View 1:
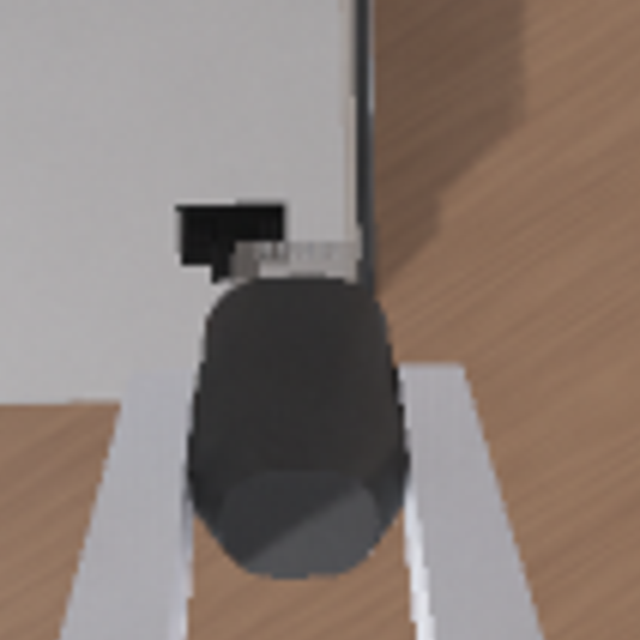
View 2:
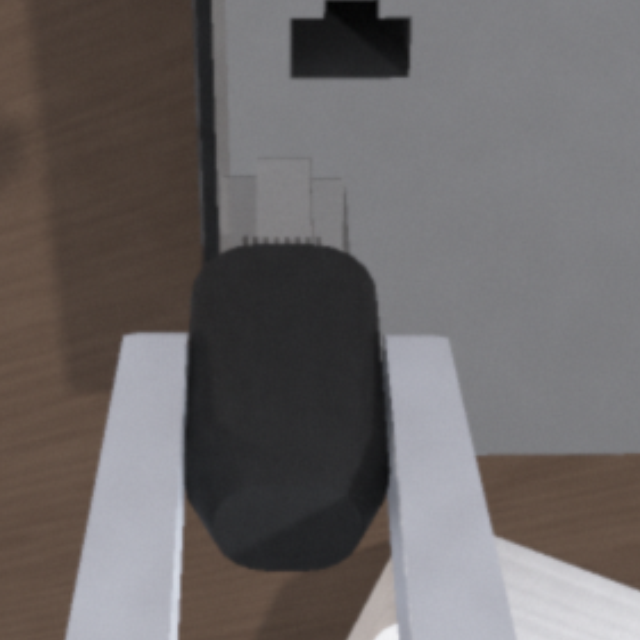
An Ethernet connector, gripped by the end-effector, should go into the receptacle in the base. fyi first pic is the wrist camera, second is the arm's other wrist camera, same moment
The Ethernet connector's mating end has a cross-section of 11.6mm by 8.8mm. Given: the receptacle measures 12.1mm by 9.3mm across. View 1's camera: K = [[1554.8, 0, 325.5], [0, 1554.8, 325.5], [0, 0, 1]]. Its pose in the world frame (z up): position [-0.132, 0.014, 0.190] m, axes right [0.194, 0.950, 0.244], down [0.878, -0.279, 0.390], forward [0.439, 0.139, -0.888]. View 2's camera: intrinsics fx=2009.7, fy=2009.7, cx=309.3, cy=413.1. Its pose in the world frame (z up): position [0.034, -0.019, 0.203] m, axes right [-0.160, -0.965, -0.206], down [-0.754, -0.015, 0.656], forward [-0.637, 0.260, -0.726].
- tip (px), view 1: (296, 271)
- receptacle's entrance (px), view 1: (232, 233)
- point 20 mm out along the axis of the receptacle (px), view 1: (226, 305)
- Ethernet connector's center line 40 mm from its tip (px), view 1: (298, 492)
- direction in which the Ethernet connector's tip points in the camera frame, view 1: [-0.02, -0.44, 0.90]
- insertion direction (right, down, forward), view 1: [-0.02, -0.41, 0.91]
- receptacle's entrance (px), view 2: (350, 48)
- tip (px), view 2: (282, 205)
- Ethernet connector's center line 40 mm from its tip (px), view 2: (287, 490)
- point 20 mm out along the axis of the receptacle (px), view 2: (357, 163)
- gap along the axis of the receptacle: 21.3 mm
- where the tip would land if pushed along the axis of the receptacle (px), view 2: (280, 81)
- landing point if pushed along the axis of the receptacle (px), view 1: (295, 198)
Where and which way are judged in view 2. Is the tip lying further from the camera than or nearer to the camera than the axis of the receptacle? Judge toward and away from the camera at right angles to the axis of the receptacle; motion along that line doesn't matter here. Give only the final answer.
further
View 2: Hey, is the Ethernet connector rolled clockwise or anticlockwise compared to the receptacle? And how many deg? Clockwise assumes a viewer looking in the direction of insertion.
clockwise, 1 degree
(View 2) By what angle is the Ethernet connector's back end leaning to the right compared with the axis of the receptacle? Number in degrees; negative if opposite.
0
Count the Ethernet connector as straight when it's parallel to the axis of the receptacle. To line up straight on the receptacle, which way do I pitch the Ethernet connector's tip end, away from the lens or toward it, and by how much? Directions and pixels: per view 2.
Toward the lens, 2°
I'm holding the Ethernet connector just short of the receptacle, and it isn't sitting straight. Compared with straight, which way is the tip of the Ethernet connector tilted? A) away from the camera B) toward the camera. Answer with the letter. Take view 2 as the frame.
A
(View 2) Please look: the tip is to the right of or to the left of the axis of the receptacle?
left
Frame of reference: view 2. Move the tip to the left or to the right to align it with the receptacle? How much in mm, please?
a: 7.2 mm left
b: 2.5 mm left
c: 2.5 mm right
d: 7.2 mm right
d
